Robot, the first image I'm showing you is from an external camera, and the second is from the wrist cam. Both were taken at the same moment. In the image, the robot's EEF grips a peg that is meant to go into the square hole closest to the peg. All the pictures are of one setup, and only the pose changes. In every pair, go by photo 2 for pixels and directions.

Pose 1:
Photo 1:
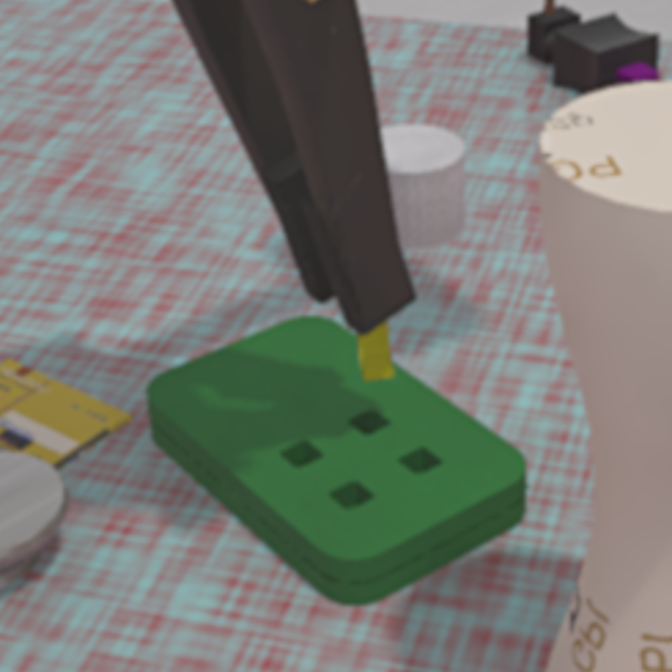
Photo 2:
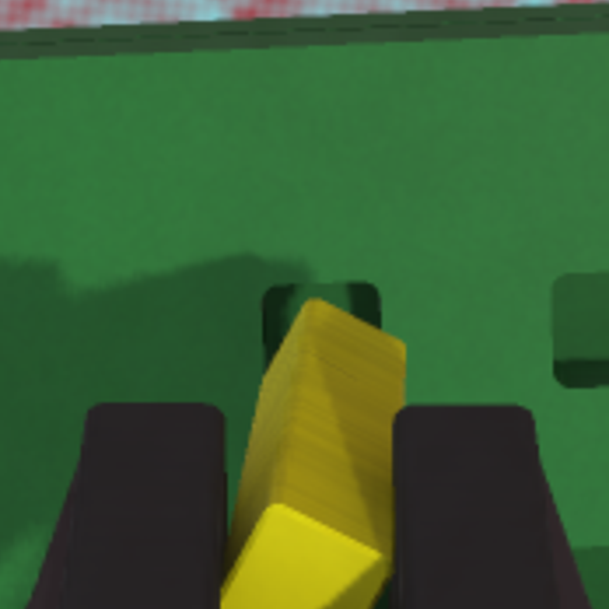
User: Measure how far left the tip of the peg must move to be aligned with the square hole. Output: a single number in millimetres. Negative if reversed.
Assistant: +1

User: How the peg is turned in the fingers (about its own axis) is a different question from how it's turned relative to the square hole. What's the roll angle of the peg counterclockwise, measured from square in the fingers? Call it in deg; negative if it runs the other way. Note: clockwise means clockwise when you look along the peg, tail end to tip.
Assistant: -27

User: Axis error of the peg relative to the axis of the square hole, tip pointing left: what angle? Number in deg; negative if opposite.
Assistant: -3

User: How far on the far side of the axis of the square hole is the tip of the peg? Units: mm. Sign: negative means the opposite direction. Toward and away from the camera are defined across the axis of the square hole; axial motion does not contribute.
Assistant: -3

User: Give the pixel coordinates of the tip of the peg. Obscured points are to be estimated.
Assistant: [334, 365]

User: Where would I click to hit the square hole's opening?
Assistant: [322, 340]

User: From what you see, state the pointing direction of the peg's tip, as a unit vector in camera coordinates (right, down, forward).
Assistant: [0.10, -0.26, 0.96]

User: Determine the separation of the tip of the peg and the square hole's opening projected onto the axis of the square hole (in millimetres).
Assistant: 15 mm

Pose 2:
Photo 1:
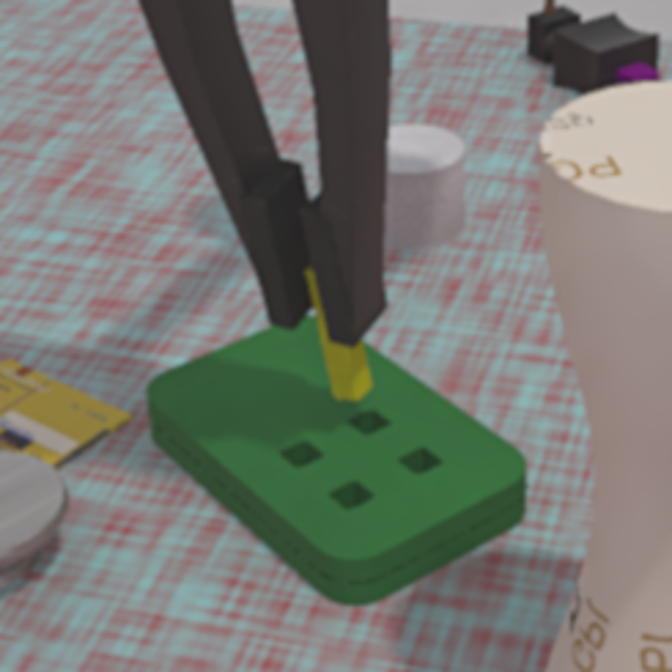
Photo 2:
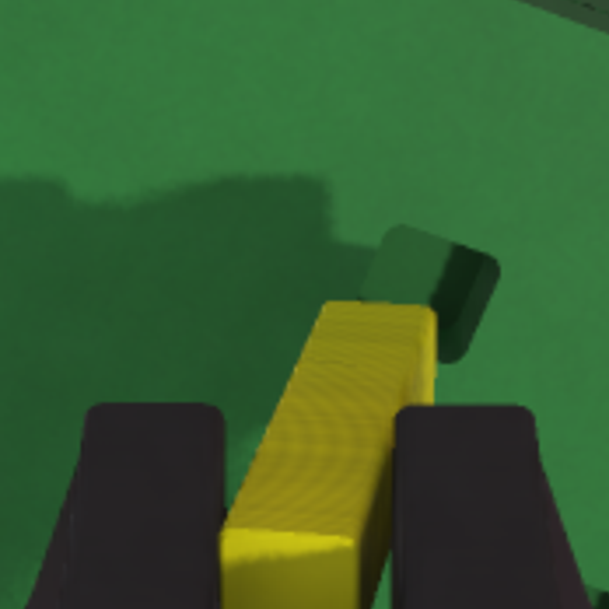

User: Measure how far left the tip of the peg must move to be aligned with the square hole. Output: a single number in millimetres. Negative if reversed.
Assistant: -4

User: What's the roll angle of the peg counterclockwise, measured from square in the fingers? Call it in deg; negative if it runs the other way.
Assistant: 0

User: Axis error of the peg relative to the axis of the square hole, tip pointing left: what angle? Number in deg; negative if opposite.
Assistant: -11

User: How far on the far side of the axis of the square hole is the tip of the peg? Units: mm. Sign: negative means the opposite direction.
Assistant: 0

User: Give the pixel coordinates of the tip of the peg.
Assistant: [378, 354]

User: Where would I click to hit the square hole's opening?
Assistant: [425, 294]

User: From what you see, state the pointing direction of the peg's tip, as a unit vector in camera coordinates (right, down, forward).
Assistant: [0.20, -0.30, 0.93]

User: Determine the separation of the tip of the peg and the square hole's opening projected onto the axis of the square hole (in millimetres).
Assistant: 9 mm
